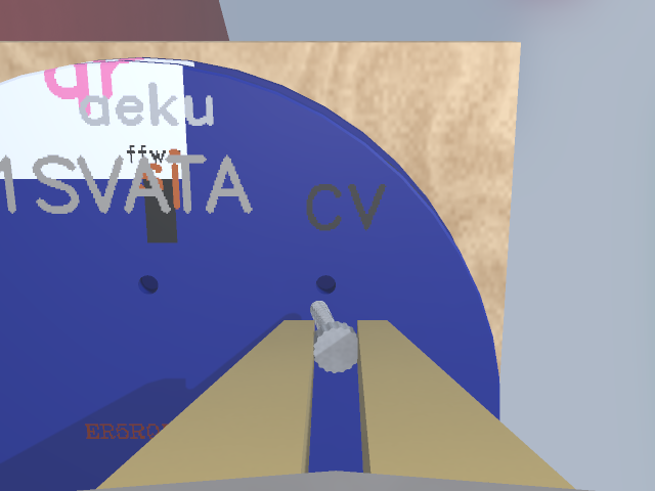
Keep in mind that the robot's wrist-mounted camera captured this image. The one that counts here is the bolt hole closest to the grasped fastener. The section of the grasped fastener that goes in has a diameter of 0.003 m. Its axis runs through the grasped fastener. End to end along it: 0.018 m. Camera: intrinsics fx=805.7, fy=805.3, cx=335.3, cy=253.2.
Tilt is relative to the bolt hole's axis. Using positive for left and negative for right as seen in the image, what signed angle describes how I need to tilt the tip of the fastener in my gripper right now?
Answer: -10°
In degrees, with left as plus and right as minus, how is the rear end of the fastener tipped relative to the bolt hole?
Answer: -10°
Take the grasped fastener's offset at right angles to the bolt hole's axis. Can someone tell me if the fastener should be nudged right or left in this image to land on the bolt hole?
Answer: It should be nudged right.
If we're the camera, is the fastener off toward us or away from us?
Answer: away from us
